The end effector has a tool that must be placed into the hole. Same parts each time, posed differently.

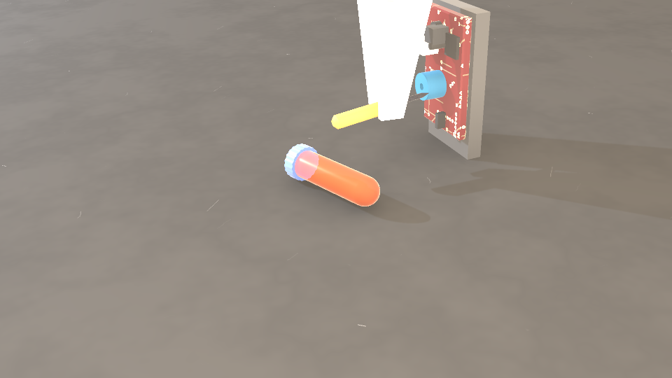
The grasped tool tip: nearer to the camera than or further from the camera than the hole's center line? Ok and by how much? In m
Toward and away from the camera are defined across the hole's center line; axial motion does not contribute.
0.0063 m nearer
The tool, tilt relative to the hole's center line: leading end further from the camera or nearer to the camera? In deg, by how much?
1.3° further
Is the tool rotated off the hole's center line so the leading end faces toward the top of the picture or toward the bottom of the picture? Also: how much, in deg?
6.2° up
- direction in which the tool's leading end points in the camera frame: [0.89, -0.31, 0.33]
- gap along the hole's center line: 0.0002 m

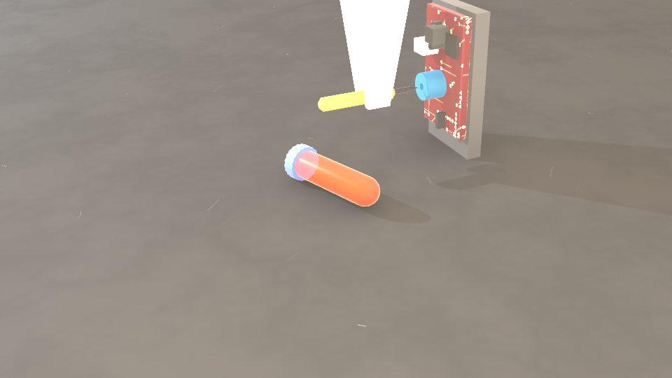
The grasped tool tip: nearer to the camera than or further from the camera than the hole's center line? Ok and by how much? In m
0.0000 m
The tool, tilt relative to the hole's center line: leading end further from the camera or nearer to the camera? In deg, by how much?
0.0°
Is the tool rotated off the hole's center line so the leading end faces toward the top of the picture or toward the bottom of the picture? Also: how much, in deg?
0.0°
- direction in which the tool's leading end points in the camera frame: [0.92, -0.21, 0.32]
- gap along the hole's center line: 0.0023 m

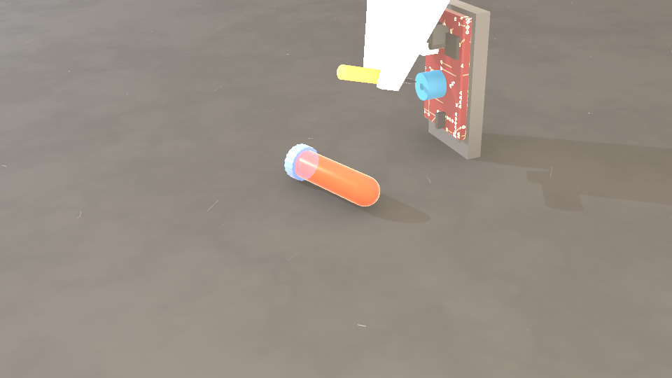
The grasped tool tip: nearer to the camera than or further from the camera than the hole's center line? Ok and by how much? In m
0.0015 m further
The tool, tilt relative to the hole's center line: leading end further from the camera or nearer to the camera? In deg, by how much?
23.0° further
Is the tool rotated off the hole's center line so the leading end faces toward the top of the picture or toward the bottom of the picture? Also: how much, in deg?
11.3° down
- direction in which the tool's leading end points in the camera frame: [0.74, -0.02, 0.68]
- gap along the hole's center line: 0.0016 m

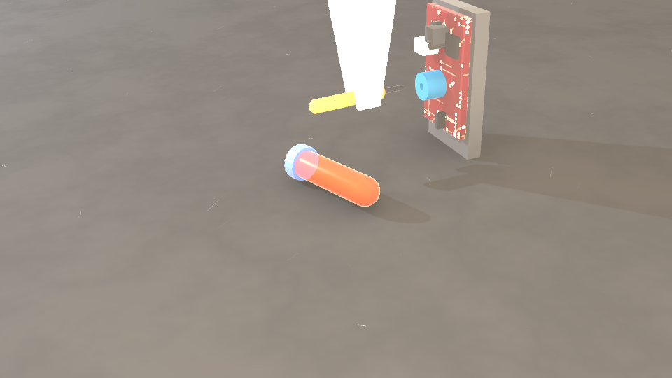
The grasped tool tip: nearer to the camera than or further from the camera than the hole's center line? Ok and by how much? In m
0.0021 m further
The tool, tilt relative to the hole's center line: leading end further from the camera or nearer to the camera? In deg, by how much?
1.1° further
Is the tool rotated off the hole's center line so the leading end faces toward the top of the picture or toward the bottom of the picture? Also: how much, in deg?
2.1° up
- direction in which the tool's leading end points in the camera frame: [0.91, -0.24, 0.34]
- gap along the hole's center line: 0.0064 m

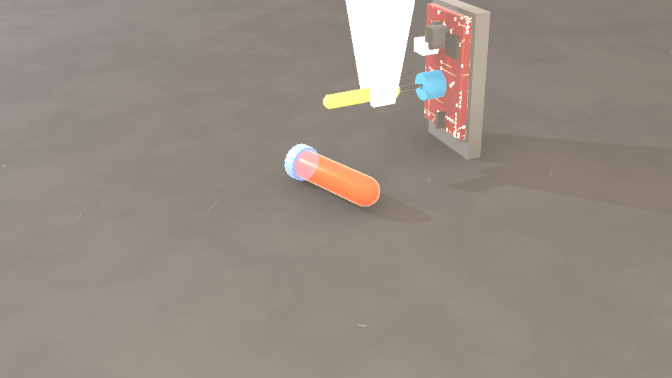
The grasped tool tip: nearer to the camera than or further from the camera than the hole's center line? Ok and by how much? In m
0.0023 m nearer
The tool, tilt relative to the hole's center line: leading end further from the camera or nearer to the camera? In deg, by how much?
0.1° nearer
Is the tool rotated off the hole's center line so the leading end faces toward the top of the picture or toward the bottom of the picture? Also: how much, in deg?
0.1° down
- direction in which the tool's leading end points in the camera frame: [0.92, -0.21, 0.32]
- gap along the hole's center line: 0.0004 m

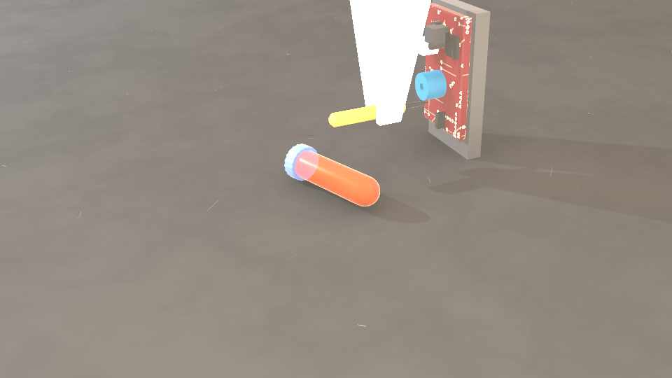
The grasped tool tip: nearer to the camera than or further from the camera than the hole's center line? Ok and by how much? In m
0.0049 m nearer
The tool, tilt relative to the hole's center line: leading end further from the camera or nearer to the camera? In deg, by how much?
0.7° further
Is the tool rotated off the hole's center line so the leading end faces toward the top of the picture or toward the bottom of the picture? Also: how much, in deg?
0.1° up
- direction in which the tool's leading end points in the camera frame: [0.92, -0.21, 0.33]
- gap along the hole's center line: 0.0005 m

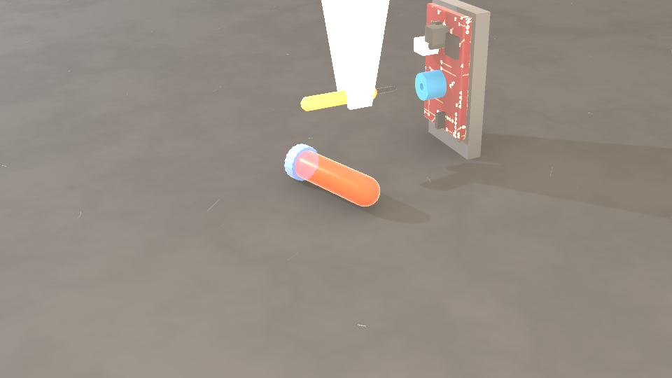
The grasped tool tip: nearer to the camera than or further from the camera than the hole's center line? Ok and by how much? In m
0.0054 m further
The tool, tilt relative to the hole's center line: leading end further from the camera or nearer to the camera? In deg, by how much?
3.2° further
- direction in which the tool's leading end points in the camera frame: [0.90, -0.21, 0.37]
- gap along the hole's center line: 0.0094 m

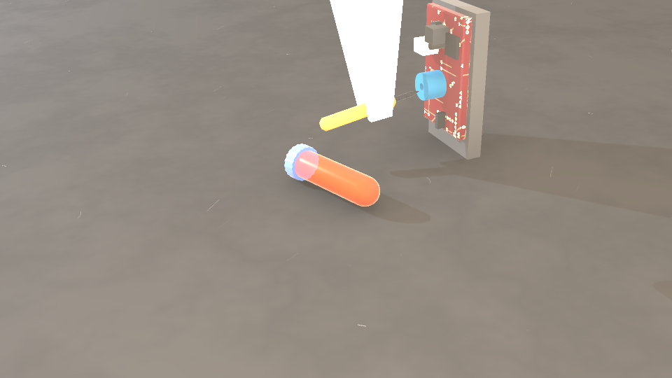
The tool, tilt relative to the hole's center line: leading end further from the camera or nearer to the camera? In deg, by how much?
10.4° nearer
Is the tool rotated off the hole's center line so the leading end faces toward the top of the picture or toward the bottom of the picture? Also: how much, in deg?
8.8° up
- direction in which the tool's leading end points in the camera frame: [0.93, -0.34, 0.13]
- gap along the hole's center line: 0.0018 m
